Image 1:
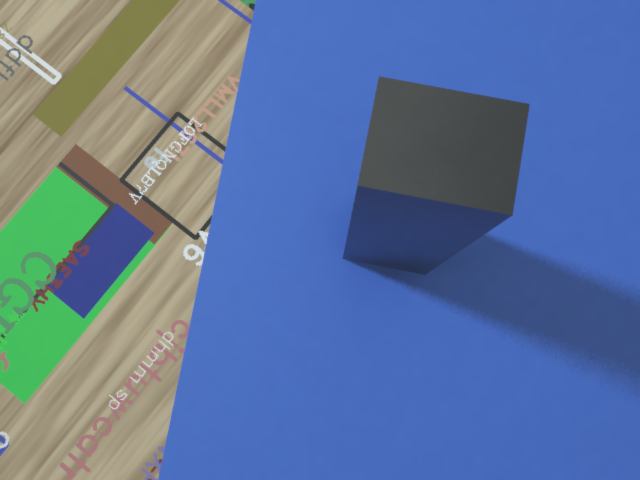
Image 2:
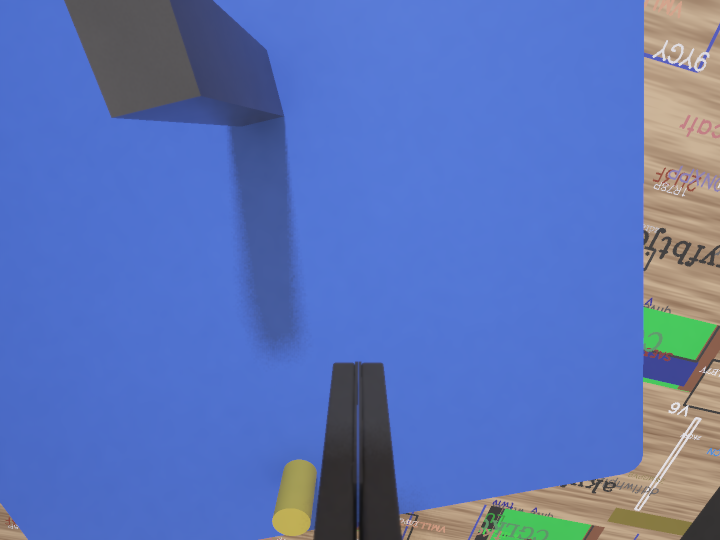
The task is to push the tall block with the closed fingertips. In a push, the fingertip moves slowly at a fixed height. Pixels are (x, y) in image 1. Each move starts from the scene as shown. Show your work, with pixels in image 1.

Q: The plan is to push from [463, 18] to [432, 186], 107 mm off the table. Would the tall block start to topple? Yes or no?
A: Center of mass: [408, 204]
The push is 107 mm up, and the edge of the base is 13 mm past the center of mass.
Tipping takes table friction over about 0.1, and most tables have more.
Answer: Yes

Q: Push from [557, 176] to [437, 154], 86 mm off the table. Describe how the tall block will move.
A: Center of mass: [408, 204]
The push is 86 mm up, and the edge of the base is 18 mm past the center of mass.
Tipping takes table friction over about 0.2, and most tables have more.
Answer: It starts to tip over.
